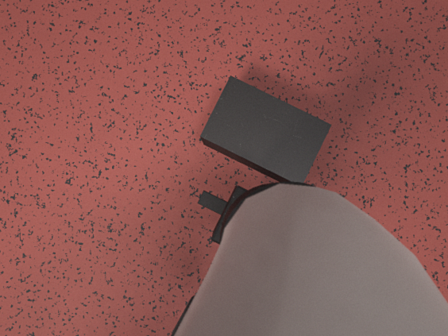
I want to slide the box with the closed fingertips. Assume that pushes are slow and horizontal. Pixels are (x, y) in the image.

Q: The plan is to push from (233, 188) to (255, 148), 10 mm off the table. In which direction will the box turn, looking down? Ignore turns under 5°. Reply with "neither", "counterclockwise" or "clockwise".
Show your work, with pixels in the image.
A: In the image, it goes mostly up.
The center of mass is at (262, 135).
The push's line passes through the center of mass.
Pushing up, through the center of mass, slides it with almost no turn.
Answer: neither
